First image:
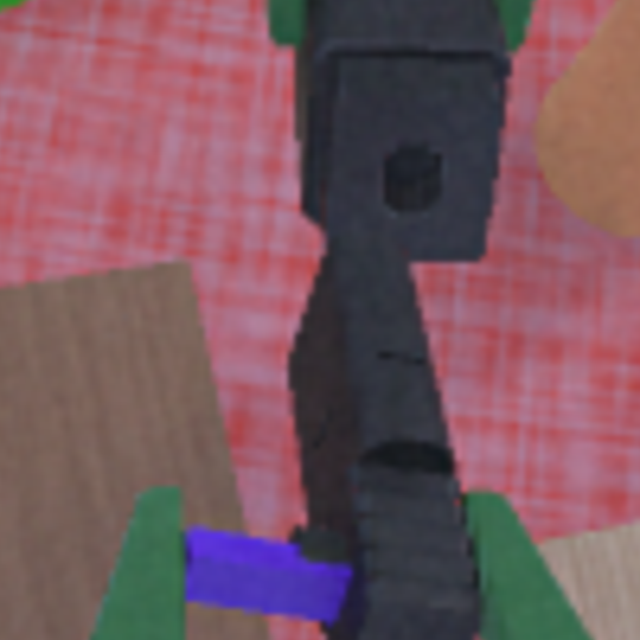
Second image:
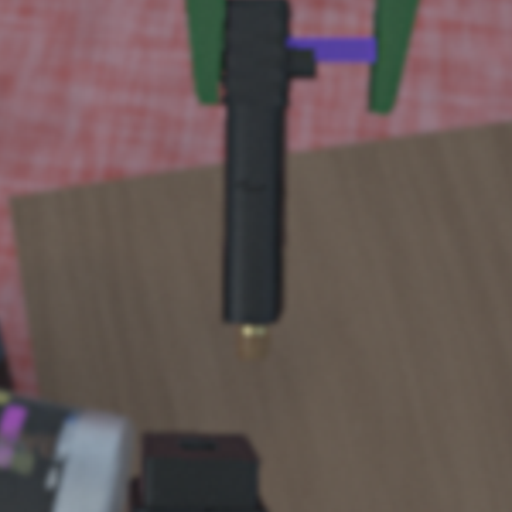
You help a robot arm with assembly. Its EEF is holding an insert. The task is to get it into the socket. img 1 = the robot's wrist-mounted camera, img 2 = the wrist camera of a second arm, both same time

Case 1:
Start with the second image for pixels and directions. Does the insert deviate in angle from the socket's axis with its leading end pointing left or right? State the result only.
Right
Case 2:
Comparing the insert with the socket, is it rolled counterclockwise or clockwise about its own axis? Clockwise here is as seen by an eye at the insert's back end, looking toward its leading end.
Clockwise
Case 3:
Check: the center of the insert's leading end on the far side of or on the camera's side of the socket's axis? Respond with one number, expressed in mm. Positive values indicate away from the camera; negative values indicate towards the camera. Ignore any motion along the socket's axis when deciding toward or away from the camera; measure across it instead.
2.2
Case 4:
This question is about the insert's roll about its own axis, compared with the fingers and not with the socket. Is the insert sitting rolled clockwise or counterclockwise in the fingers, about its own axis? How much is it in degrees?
12 deg clockwise
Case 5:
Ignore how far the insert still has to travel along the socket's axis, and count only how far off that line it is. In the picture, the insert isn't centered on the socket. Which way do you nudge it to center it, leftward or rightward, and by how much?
Leftward, 6.1 mm
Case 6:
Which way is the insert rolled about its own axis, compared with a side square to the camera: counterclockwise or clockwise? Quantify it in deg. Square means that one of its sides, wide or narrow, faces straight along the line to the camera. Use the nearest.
Unclear from this view: probably between 18 deg clockwise and 14 deg counterclockwise. I'd look again from closer, or from another side.
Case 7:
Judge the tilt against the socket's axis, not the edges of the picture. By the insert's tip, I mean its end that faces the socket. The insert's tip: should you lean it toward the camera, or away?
toward
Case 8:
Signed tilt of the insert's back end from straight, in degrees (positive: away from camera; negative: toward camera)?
-4°
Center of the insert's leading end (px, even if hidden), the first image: (341, 277)
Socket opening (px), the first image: (411, 181)
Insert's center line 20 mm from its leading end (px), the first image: (369, 435)
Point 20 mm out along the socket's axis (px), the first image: (435, 335)
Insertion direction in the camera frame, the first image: [-0.03, -0.45, 0.89]
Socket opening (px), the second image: (198, 444)
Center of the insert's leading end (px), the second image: (252, 355)
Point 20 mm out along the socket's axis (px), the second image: (206, 279)
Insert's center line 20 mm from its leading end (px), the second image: (256, 191)
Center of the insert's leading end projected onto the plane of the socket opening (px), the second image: (248, 443)
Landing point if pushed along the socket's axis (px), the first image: (333, 196)
